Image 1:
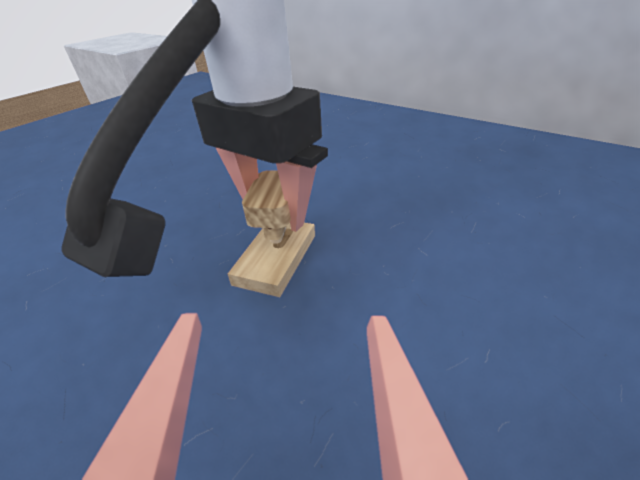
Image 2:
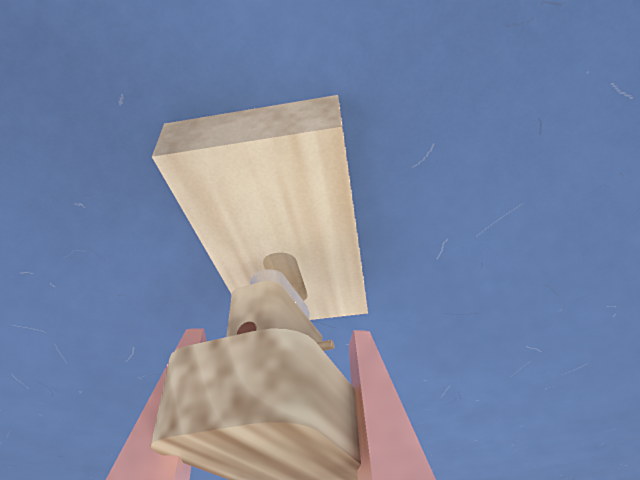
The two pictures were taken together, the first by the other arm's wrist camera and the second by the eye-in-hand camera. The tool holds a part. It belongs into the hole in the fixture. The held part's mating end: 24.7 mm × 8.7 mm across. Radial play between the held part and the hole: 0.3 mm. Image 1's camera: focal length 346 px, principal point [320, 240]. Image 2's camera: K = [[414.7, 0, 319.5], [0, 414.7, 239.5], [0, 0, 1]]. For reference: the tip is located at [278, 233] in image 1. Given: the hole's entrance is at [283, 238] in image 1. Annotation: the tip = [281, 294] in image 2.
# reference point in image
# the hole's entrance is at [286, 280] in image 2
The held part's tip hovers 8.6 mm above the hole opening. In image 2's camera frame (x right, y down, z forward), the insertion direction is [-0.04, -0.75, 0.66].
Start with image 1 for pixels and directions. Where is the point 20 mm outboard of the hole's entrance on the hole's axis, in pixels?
[279, 217]
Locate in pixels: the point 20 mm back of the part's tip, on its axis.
[275, 212]
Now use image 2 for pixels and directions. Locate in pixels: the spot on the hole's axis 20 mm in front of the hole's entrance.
[285, 343]
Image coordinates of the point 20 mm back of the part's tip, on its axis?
[279, 366]
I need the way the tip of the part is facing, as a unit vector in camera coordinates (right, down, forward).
[-0.03, -0.76, 0.65]
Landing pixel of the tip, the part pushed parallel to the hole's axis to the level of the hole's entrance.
[282, 268]
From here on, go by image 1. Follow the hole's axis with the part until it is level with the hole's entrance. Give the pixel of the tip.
[280, 242]
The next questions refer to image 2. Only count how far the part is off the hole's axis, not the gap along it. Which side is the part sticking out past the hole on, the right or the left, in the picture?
left
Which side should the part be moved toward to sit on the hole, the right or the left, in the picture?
right
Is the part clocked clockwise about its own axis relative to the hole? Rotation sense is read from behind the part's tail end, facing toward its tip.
no
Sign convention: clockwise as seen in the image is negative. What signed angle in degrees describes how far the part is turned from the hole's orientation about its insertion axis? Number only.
11
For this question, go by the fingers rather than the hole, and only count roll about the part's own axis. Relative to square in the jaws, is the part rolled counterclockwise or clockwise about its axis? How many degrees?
25 degrees counterclockwise
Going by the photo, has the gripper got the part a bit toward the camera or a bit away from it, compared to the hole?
A bit toward the camera, 5.3 mm.
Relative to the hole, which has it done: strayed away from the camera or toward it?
toward
